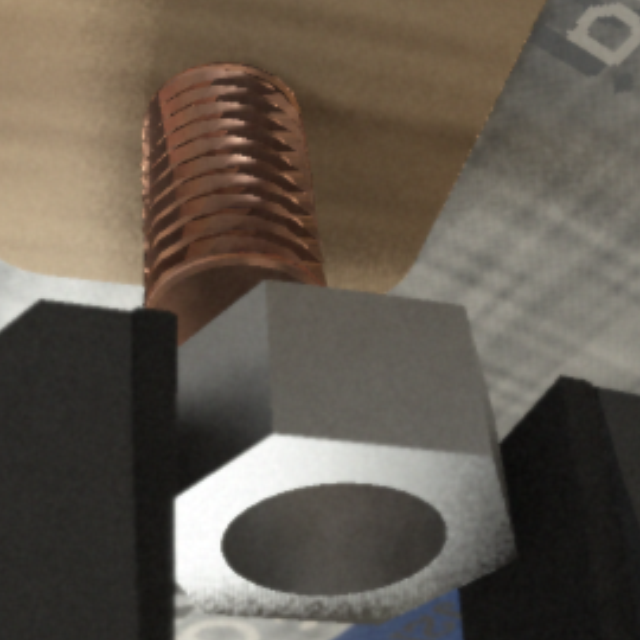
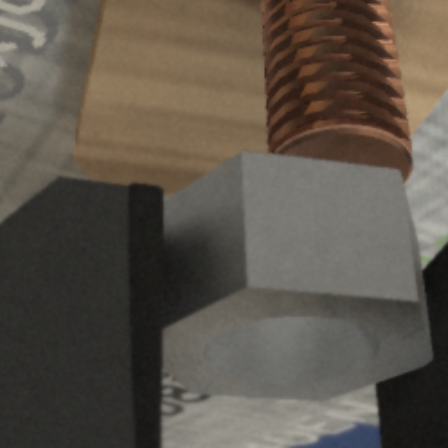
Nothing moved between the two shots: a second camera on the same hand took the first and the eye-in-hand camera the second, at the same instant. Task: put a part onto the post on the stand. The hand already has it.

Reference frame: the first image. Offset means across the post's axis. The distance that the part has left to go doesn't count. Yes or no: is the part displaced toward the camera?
No

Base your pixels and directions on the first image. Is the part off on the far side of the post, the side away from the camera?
Yes

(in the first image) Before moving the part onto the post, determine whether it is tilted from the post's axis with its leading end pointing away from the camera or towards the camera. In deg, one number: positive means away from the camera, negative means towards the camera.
-1

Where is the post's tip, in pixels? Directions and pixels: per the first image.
[237, 325]

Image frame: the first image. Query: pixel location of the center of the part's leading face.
[322, 395]

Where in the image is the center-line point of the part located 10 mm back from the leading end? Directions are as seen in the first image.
[333, 541]

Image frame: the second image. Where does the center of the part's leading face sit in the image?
[284, 228]

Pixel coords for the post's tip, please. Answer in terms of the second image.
[341, 173]

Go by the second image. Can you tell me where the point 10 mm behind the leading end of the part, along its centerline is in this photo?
[291, 350]

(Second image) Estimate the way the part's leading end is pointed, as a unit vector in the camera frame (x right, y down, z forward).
[0.00, -0.93, 0.37]

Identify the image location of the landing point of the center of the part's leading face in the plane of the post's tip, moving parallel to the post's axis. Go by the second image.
[282, 169]

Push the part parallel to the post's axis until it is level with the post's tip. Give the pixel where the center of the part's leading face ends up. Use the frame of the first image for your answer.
[314, 327]

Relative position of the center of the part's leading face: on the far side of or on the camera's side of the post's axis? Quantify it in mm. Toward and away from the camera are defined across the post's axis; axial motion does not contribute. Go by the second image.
1 mm to the camera's side

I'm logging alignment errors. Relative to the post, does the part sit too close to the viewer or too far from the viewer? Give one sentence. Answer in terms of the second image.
It sits too close to the viewer.
